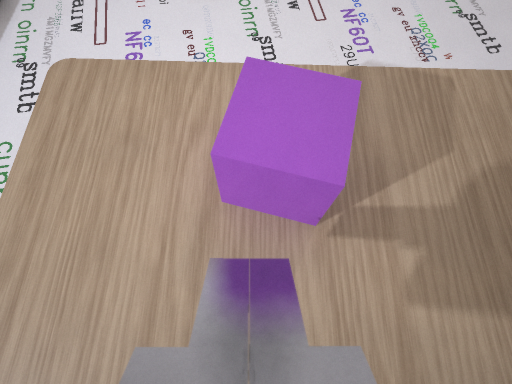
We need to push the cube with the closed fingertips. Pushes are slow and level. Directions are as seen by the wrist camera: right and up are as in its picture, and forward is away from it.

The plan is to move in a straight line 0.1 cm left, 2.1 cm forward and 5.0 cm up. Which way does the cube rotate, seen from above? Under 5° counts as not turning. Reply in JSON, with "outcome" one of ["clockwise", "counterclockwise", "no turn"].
{"outcome": "clockwise"}

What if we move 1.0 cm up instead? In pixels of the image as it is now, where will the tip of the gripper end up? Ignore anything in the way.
(249, 243)

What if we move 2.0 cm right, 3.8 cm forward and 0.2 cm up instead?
(292, 244)
